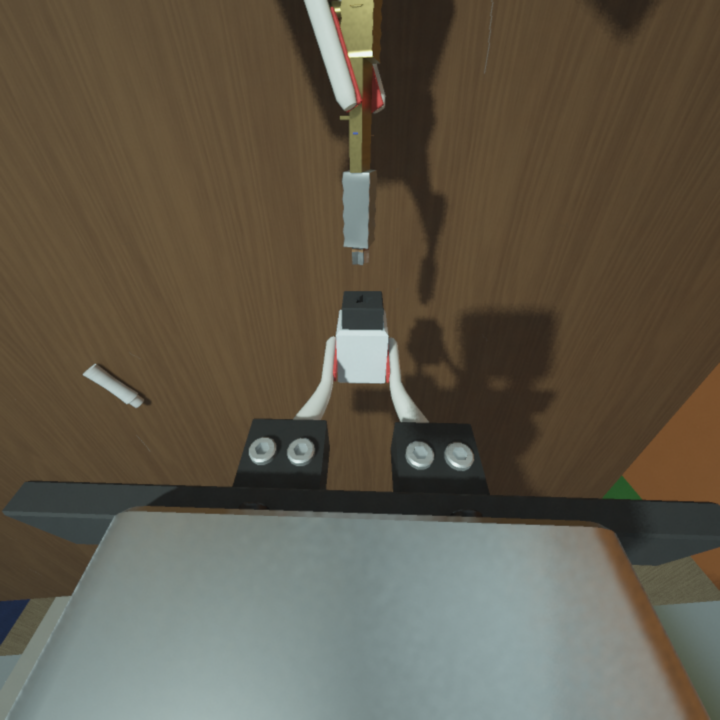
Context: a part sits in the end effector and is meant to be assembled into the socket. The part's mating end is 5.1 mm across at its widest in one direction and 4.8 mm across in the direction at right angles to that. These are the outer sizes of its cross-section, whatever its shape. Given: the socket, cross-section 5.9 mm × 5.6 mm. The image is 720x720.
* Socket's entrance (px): [362, 299]
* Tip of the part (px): [359, 262]
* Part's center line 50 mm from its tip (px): [361, 9]
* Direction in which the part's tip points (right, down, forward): [0.00, 0.81, 0.59]
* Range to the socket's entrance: 8.7 cm
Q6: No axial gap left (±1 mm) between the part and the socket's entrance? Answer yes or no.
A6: No
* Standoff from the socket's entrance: 7.6 mm
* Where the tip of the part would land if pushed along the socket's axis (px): [359, 287]
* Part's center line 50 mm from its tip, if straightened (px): [361, 9]
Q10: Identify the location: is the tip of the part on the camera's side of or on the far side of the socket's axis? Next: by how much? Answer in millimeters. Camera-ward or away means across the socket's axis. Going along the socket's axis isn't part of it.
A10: Far side, 8.4 mm
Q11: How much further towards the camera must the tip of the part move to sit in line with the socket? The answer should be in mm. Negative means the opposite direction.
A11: +8.4
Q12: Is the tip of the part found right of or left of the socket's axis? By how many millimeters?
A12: Left, 1.1 mm
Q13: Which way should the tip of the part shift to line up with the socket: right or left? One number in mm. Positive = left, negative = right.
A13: -1.1
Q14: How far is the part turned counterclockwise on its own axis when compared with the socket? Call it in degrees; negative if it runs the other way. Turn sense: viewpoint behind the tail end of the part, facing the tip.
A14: -14.0
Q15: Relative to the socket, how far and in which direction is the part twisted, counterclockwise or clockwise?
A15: It's twisted 14.0° clockwise.
